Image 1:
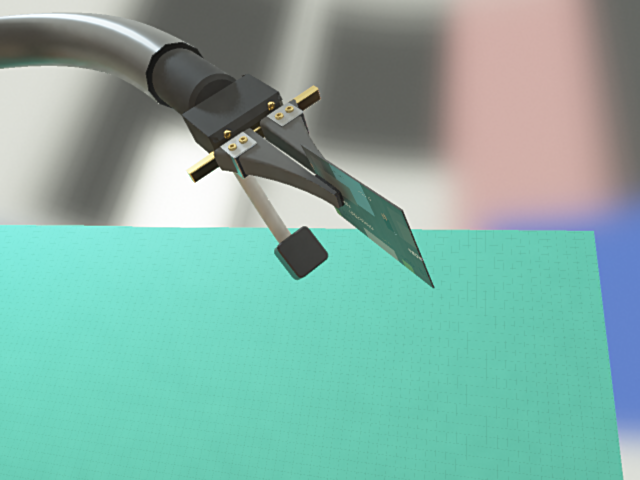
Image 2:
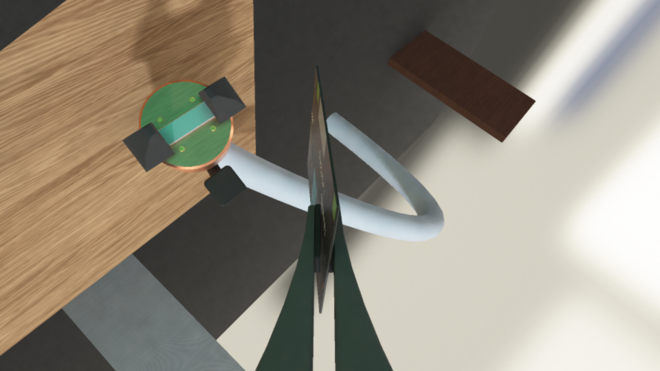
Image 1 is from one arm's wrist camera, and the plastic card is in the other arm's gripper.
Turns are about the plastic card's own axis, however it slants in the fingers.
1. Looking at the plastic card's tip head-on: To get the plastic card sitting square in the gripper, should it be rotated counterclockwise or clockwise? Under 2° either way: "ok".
clockwise

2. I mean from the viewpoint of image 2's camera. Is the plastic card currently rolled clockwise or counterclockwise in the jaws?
clockwise

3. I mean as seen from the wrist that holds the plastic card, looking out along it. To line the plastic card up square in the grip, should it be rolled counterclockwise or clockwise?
counterclockwise

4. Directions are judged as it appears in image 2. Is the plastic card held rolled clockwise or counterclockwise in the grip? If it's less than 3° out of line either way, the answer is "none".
clockwise
